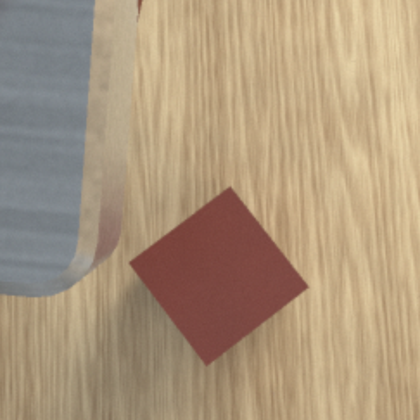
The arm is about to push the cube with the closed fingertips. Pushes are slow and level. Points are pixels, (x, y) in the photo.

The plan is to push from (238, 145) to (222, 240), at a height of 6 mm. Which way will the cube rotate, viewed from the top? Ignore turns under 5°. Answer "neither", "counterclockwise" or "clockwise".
neither

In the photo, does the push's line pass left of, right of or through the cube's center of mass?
Through it

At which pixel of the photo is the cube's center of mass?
(216, 279)

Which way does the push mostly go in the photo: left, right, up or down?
down
